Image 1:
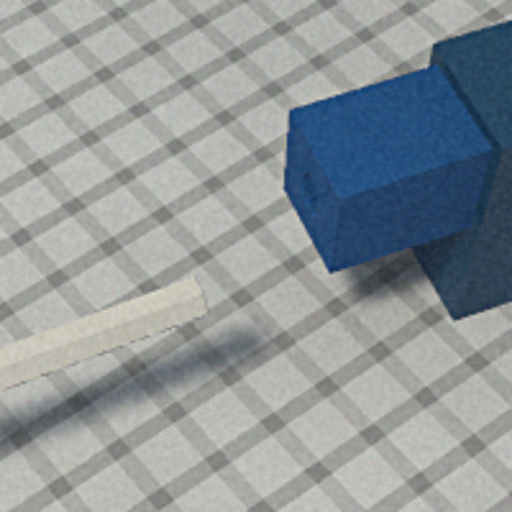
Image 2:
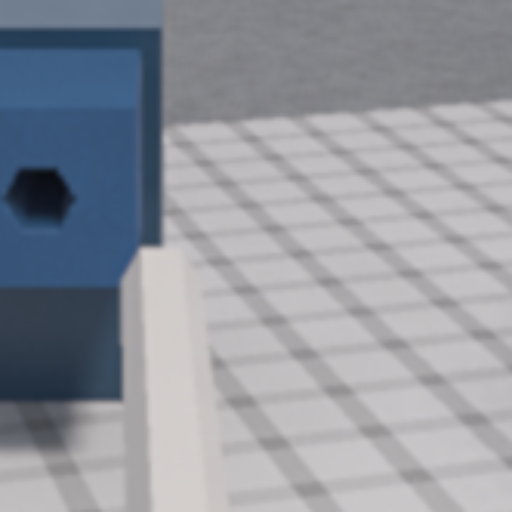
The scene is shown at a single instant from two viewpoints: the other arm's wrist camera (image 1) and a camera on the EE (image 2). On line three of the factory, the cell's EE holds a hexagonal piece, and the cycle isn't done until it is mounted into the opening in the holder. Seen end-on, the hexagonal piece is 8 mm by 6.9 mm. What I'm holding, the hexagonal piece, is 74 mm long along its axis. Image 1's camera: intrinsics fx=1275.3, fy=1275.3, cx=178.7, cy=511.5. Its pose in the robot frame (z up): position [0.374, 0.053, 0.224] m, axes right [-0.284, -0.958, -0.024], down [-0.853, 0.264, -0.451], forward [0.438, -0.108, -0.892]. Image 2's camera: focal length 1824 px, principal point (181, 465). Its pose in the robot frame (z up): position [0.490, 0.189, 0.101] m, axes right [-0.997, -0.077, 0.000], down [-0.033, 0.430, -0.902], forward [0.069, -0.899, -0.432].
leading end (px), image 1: (200, 296)
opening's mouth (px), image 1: (309, 193)
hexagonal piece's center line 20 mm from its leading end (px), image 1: (95, 334)
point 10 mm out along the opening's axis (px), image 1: (259, 209)
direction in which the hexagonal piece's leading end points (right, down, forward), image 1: [0.92, -0.36, 0.14]
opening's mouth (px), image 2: (39, 199)
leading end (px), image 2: (160, 279)
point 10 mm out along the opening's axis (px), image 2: (32, 227)
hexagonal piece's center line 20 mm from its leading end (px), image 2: (166, 355)
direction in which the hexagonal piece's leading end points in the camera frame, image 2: [-0.04, -0.44, 0.90]
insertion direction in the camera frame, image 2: [0.00, -0.43, 0.90]
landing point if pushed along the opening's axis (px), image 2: (163, 198)
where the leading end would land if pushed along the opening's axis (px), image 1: (341, 250)
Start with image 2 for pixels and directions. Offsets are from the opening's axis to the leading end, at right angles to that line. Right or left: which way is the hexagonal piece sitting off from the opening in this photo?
right
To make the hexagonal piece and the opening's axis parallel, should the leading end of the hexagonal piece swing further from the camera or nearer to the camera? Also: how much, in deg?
further, 0.4 deg
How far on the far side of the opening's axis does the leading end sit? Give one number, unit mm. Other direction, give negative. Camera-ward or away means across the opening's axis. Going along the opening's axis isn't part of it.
-2.3
